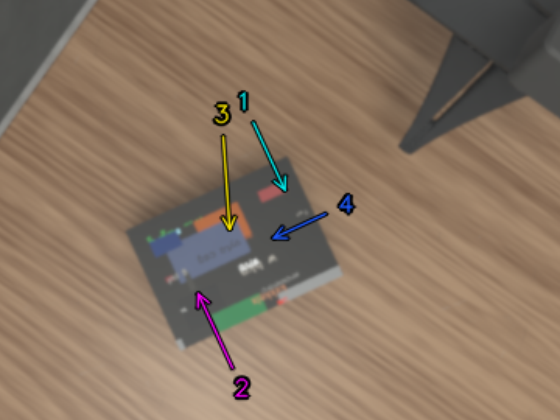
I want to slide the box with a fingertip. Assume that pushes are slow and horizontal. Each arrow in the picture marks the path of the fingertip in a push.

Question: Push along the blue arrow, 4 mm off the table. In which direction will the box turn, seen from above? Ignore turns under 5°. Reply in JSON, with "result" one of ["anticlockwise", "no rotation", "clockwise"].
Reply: {"result": "no rotation"}
